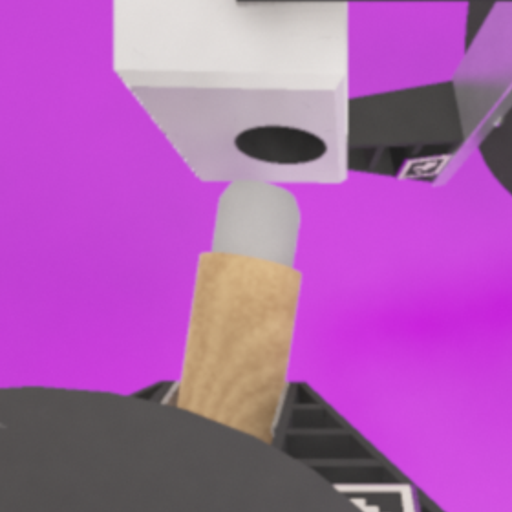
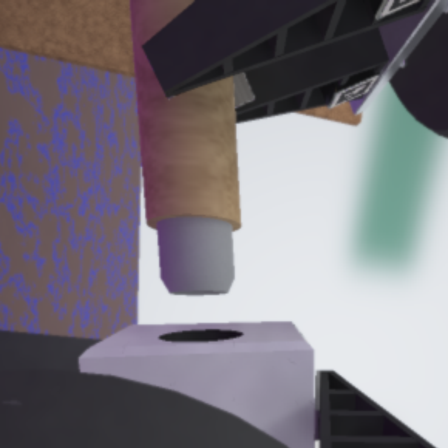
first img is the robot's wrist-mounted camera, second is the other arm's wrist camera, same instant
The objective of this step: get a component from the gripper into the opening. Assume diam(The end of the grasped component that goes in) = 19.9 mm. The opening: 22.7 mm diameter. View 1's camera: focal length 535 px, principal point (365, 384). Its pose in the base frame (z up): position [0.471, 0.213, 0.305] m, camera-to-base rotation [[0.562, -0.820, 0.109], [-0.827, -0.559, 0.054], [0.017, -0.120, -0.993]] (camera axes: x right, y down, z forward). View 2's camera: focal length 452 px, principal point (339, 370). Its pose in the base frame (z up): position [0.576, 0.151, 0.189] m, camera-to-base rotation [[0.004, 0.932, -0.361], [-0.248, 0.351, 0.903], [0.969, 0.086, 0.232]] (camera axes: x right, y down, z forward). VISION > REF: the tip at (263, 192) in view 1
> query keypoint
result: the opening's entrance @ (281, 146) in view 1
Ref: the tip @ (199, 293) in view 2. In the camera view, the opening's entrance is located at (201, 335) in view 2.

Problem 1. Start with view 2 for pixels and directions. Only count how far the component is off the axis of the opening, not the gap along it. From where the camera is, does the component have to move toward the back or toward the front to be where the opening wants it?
front
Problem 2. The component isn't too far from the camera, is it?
Yes, it is.
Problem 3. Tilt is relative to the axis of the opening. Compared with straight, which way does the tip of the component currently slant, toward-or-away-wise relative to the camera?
Toward the camera
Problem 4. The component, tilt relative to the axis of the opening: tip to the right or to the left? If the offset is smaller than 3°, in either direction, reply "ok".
ok
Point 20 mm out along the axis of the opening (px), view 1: (281, 227)
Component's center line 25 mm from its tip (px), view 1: (247, 292)
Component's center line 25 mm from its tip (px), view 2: (193, 201)
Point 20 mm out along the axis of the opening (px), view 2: (196, 260)
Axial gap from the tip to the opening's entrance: 11.2 mm
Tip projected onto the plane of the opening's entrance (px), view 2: (202, 332)
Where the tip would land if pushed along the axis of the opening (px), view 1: (263, 146)
